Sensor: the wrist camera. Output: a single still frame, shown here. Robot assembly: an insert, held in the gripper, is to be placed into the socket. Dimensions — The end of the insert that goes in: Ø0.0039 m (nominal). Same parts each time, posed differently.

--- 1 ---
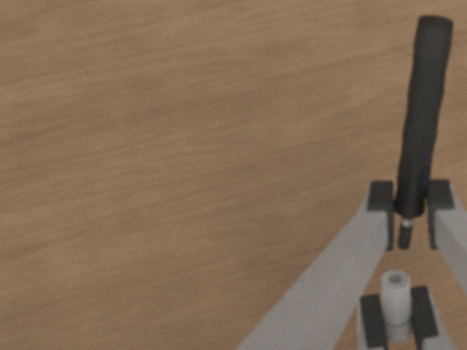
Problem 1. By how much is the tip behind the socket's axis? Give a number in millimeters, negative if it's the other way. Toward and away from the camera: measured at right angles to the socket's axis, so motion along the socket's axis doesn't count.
0.8

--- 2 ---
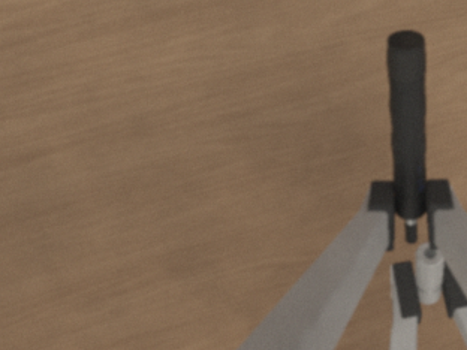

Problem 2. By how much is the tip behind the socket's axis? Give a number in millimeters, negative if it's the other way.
0.5

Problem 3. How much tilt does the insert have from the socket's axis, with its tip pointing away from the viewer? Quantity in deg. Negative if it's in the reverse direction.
-4

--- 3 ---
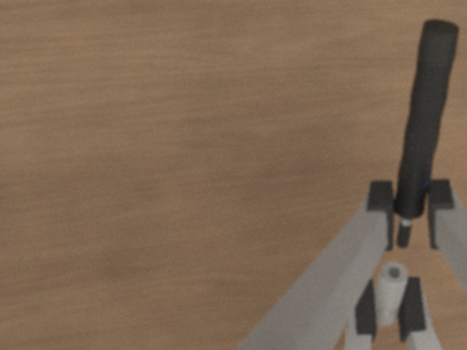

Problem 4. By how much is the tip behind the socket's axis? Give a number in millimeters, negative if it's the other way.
1.3

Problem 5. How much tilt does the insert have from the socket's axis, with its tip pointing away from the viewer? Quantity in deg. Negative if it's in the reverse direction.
-7

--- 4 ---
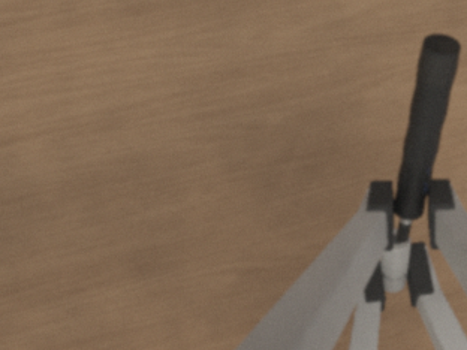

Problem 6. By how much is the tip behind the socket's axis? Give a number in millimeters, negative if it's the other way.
-4.0
